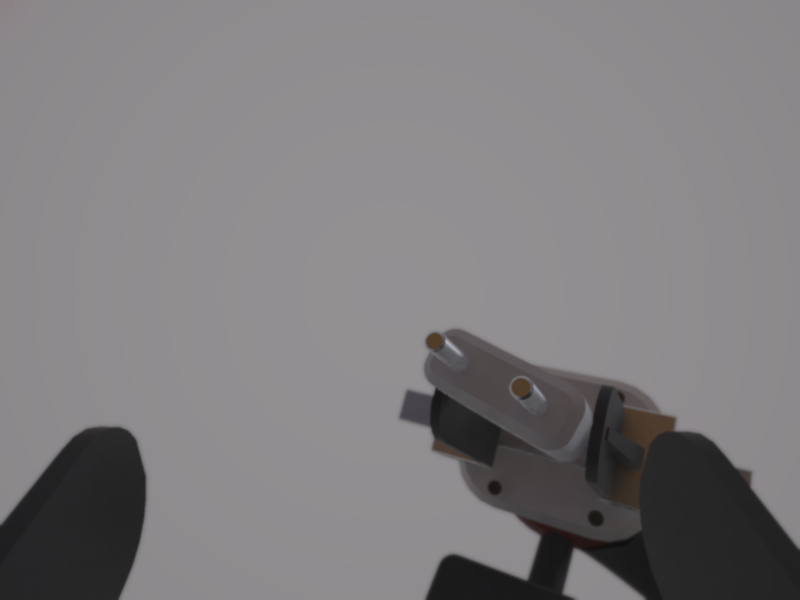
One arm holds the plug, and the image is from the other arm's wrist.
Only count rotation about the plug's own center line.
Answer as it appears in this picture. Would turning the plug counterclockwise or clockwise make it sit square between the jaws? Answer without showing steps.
Counterclockwise
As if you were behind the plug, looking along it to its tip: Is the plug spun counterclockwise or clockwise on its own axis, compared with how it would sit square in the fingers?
Counterclockwise
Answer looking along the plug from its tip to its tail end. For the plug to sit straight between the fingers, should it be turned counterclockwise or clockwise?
Counterclockwise
